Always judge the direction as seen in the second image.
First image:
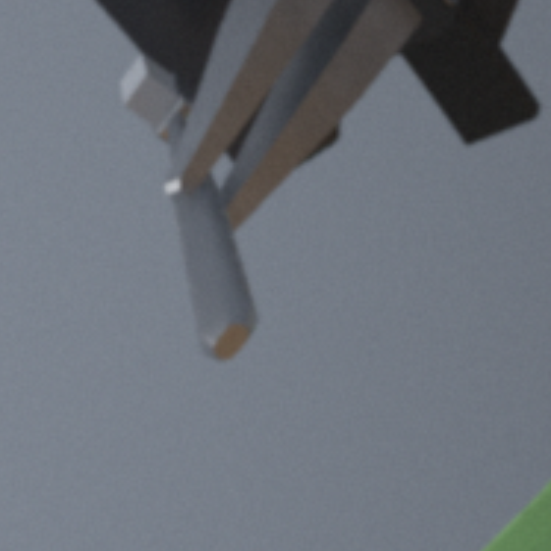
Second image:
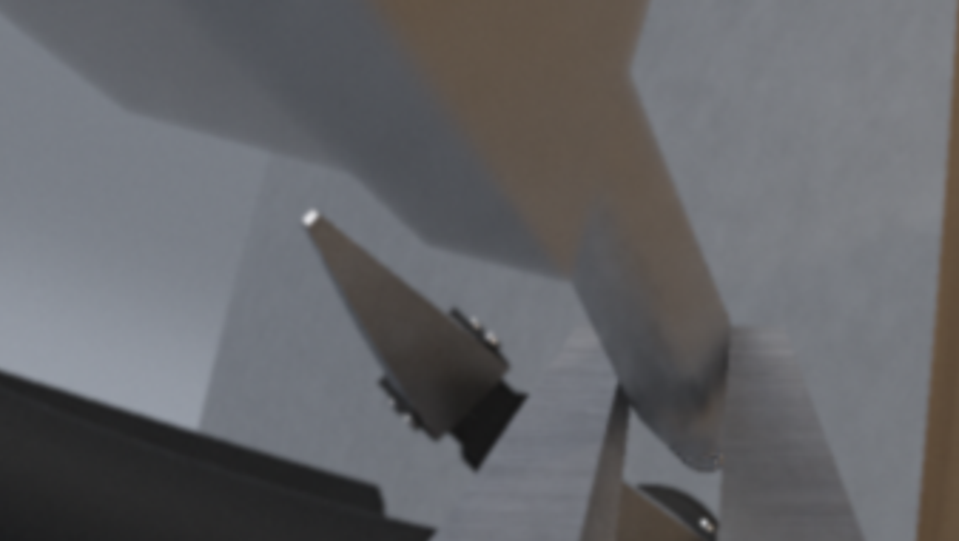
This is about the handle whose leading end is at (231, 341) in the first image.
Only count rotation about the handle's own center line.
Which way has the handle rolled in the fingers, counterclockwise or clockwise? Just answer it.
Clockwise
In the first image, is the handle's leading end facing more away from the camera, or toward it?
Toward
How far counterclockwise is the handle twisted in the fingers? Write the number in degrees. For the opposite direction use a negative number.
-13
